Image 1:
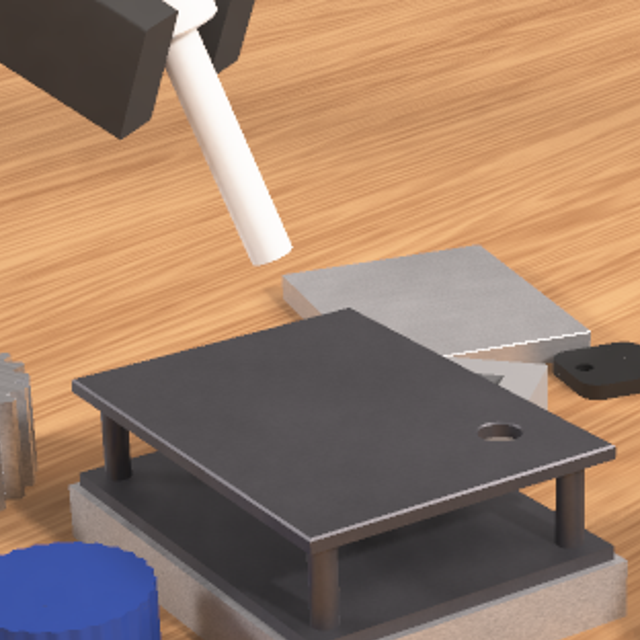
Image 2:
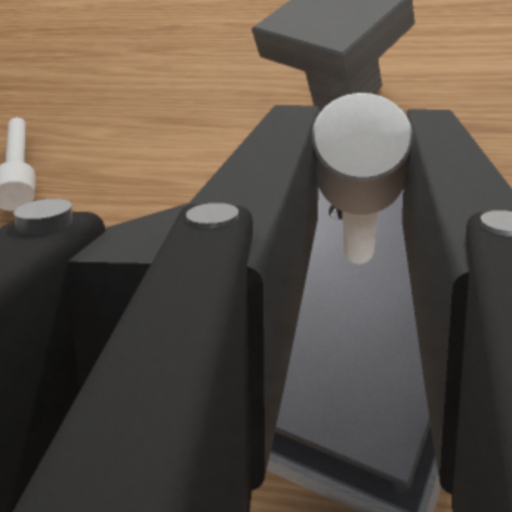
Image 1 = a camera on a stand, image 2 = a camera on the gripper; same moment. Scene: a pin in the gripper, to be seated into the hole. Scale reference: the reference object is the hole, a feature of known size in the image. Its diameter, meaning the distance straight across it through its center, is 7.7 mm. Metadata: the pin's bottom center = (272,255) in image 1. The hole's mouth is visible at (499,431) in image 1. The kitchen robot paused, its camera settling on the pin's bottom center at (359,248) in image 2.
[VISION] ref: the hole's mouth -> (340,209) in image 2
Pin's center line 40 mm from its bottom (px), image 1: (177,42)
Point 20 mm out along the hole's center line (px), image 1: (499,323)
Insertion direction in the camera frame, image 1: [0.04, 0.90, 0.42]
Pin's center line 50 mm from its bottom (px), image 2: (361,153)
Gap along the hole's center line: 29.0 mm
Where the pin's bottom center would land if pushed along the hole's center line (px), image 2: (374,314)
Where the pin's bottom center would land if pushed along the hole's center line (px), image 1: (279,409)

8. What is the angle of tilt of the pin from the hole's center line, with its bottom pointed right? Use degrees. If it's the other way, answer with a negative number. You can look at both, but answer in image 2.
-5

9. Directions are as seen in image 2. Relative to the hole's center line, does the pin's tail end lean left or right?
Right

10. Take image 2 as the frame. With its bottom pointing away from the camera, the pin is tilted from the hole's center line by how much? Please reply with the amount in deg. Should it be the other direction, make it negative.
20

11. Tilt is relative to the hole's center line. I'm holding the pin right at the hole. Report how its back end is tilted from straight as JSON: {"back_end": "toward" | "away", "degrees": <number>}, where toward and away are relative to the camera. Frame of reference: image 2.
{"back_end": "toward", "degrees": 20}

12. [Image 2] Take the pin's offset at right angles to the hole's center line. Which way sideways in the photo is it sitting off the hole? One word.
right

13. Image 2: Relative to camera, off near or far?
Near

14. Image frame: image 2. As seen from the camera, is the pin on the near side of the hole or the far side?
near

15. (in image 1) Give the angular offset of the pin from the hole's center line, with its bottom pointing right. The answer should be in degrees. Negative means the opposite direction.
21

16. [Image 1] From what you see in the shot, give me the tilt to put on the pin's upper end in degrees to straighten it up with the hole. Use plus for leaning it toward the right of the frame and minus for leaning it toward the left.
21°

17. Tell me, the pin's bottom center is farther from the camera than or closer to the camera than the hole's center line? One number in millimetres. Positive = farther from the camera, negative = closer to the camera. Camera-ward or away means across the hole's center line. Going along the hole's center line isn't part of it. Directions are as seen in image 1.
12.3

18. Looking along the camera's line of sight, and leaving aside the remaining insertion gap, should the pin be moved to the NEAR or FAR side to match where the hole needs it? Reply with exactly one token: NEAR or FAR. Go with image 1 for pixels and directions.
NEAR
